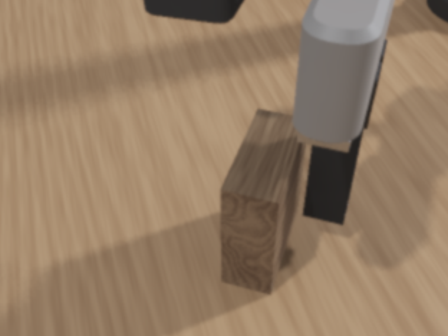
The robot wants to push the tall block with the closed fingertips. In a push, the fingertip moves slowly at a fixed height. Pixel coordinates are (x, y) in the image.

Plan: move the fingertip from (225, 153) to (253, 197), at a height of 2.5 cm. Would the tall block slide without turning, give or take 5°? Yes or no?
No
